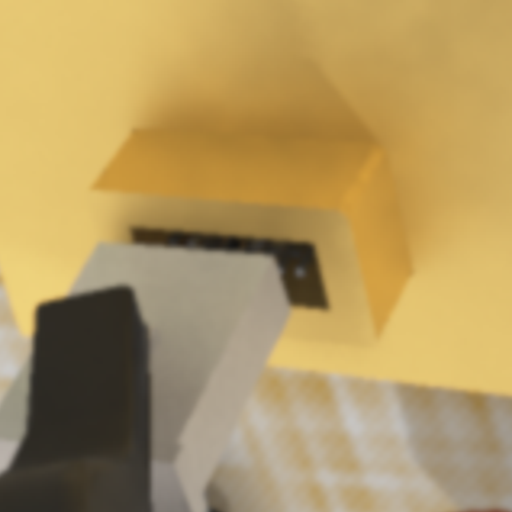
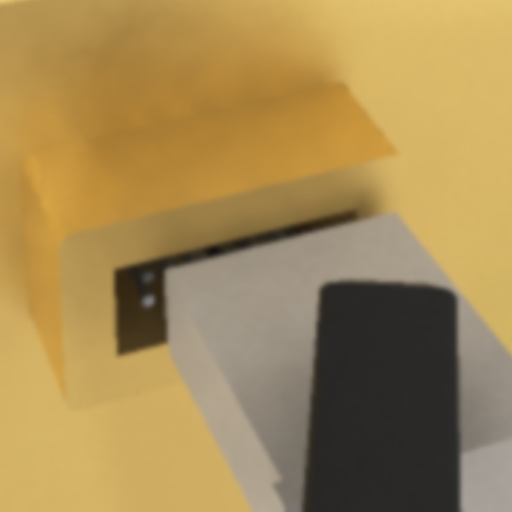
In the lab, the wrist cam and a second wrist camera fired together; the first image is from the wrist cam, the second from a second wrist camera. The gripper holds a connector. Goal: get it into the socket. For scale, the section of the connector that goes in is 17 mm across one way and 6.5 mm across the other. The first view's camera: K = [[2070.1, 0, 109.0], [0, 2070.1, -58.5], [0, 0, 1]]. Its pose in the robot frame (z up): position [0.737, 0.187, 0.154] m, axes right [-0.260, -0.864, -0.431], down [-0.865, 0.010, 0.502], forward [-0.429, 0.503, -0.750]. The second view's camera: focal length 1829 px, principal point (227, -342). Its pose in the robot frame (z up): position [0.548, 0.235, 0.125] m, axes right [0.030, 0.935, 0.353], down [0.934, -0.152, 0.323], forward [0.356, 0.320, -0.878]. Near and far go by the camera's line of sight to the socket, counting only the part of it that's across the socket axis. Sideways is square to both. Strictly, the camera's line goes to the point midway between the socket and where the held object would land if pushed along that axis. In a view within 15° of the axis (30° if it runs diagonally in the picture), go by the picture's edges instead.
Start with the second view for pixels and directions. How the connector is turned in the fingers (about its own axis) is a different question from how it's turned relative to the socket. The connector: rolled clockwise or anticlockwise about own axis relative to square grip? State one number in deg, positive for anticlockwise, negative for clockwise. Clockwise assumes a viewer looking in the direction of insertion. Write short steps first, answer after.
Across its leading end, its midline runs from (165, 309) to (394, 249)
Square in the fingers, that would run from (165, 312) to (394, 246)
So it's rolled about 1° clockwise
Answer: -1
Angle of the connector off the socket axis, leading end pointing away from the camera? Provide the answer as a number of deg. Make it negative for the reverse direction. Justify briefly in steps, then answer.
If it were straight, the connector would be seen about 44° from end-on
It's seen about 40° from end-on
Its tail end leans 44 - 40 = 4° nearer to the camera, so its leading end points further from the camera
Answer: +4
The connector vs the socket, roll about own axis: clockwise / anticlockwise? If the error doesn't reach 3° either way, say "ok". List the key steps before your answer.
Across its leading end, its midline runs from (165, 309) to (394, 249)
Matched to the socket, that would run from (165, 308) to (394, 250)
So it's rolled about 1° anticlockwise
Answer: ok
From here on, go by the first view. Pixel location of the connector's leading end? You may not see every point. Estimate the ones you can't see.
(194, 274)
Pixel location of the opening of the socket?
(228, 267)
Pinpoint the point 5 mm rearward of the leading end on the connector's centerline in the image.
(172, 314)
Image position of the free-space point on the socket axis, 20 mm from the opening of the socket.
(130, 423)
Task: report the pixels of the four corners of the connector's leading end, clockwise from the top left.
(99, 239), (274, 253), (292, 310), (119, 294)
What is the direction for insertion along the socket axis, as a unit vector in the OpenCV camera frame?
[0.43, -0.50, 0.75]
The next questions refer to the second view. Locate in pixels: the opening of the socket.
(238, 281)
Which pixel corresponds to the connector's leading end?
(282, 279)
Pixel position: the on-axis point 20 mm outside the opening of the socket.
(358, 491)
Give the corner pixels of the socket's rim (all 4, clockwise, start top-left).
(113, 269), (356, 208), (354, 293), (116, 357)
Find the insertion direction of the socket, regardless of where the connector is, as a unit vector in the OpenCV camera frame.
[-0.35, -0.32, 0.88]
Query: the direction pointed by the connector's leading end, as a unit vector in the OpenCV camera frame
[-0.34, -0.25, 0.90]
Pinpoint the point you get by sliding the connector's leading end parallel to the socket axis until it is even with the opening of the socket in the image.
(276, 269)
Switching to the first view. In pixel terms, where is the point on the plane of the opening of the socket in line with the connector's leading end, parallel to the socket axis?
(199, 266)
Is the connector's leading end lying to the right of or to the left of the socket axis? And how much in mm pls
left, 2.1 mm
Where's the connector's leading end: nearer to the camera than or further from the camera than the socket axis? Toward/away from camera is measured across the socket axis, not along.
further
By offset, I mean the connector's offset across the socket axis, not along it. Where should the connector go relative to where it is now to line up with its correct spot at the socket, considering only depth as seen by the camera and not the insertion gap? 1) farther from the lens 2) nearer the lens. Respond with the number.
2
